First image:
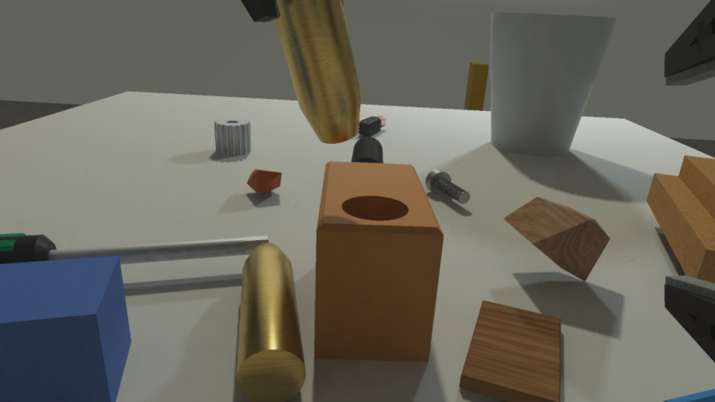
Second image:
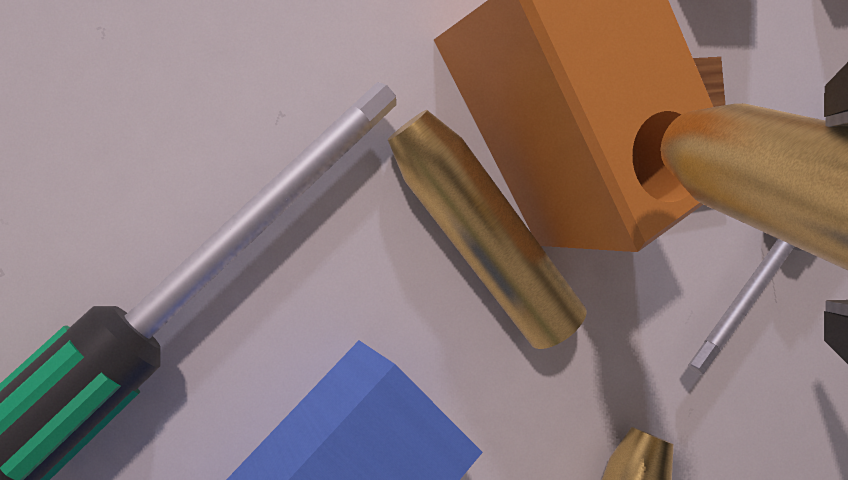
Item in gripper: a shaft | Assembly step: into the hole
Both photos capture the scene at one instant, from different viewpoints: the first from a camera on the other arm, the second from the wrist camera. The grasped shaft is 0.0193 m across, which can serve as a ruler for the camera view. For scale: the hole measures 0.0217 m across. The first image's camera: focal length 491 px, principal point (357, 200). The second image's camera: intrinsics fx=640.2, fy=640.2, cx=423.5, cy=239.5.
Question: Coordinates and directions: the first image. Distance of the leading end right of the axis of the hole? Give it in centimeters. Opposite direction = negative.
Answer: -1.28
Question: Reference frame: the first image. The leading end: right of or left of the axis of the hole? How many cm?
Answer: Left, 1.28 cm
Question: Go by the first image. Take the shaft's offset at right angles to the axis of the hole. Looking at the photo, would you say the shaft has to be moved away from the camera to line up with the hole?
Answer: No
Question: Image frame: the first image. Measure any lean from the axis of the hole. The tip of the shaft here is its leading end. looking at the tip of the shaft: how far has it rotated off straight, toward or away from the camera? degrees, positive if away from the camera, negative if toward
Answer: +14°
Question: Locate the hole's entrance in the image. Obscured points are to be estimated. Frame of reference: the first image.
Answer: (375, 207)
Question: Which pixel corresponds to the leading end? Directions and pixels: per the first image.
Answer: (338, 133)
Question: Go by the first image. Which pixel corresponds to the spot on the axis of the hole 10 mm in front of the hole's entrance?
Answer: (376, 178)
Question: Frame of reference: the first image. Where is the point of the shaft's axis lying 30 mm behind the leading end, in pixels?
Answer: (315, 40)
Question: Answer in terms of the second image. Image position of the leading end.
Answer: (690, 143)
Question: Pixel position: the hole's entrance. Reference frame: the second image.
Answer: (669, 156)
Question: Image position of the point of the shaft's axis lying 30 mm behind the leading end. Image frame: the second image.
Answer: (808, 182)
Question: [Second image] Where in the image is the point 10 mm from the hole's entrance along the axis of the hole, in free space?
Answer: (701, 152)
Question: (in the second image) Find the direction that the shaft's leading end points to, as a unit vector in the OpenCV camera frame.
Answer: [-0.24, -0.34, 0.91]
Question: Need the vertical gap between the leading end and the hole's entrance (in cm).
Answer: 2.21 cm
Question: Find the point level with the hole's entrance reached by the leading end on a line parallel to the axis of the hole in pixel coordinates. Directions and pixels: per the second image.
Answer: (619, 154)
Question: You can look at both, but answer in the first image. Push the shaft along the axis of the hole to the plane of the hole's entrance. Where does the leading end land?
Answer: (336, 198)
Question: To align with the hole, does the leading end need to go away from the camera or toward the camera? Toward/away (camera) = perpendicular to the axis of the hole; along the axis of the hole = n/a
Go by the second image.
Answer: Away
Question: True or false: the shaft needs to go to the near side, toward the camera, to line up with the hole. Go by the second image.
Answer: False
